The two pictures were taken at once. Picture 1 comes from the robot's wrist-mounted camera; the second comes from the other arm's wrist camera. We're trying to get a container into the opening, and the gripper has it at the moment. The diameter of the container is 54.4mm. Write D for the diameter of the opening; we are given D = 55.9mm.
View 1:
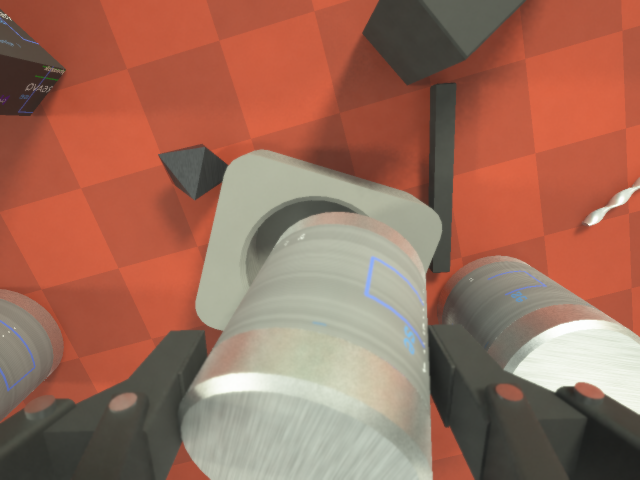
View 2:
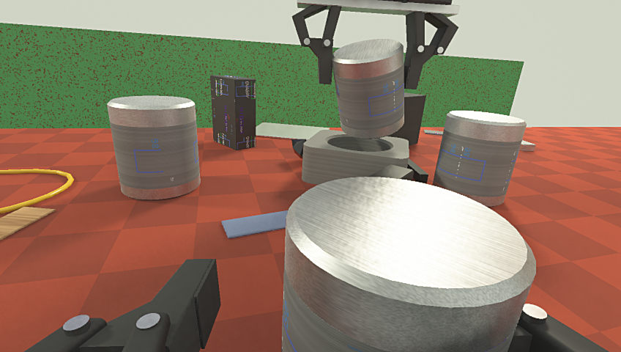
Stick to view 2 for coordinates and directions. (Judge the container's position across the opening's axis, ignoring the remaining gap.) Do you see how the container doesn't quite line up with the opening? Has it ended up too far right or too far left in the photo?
It's ended up too far right.
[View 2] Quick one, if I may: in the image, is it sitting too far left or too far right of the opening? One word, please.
right
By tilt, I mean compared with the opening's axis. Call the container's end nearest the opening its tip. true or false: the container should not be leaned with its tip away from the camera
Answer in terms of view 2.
true
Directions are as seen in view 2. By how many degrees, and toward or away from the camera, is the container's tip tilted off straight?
18 degrees, away from the camera.
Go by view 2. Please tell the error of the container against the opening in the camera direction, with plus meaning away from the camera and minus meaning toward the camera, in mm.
+5.6 mm
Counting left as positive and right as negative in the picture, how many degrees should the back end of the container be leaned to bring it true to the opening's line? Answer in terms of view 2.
-11°
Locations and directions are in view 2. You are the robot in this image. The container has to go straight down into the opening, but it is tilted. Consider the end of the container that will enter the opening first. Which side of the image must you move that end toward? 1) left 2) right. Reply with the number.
1
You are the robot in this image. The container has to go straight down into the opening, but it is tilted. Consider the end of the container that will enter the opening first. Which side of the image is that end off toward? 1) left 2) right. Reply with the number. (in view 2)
2
